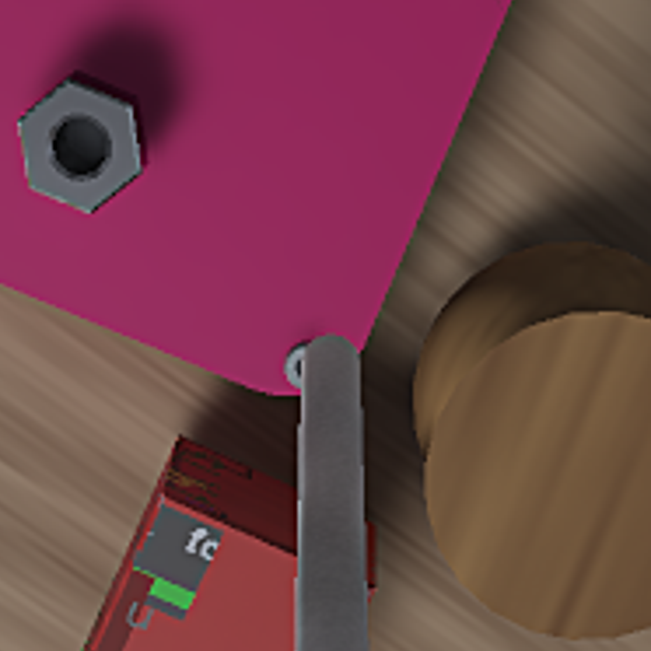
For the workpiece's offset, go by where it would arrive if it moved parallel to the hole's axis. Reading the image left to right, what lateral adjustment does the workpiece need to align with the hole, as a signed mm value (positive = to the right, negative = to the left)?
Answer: -29.5 mm
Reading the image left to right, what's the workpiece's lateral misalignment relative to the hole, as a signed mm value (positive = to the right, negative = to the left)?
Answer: +29.5 mm
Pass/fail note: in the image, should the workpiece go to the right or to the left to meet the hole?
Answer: To the left
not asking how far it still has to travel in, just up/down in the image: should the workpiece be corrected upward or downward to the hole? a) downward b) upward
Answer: b
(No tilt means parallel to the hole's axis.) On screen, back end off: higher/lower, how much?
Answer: Lower, 10.1°
